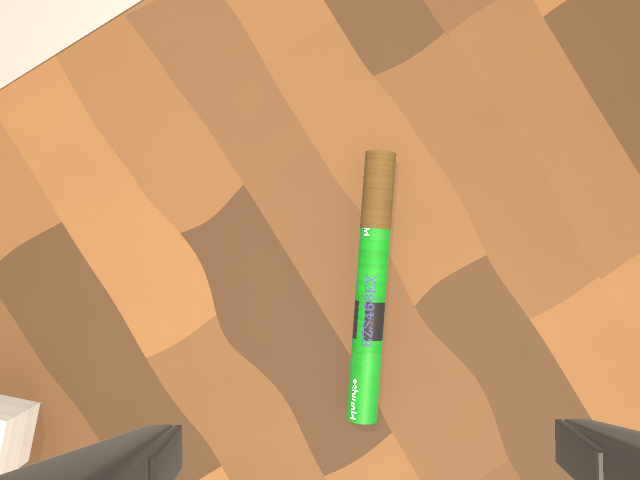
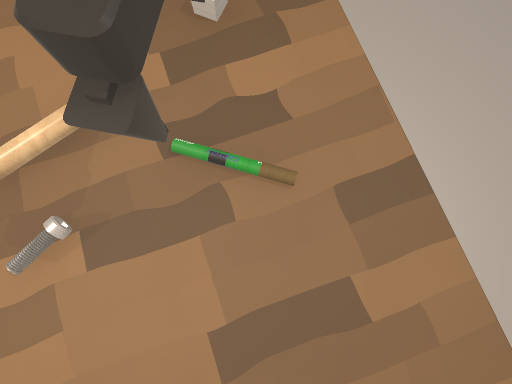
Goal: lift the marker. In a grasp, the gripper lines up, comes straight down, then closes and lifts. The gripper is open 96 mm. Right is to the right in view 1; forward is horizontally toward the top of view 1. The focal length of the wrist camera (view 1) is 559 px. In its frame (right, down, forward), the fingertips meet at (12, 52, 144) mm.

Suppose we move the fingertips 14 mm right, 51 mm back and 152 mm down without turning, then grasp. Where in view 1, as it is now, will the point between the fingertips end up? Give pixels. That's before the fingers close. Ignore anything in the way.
(373, 437)

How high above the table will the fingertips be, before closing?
4 mm

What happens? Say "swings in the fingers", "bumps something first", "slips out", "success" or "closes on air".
closes on air

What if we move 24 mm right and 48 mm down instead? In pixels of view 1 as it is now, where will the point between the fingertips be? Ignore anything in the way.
(426, 393)

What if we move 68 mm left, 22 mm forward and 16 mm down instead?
(128, 346)

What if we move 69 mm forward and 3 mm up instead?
(368, 174)

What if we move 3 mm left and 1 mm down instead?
(356, 442)
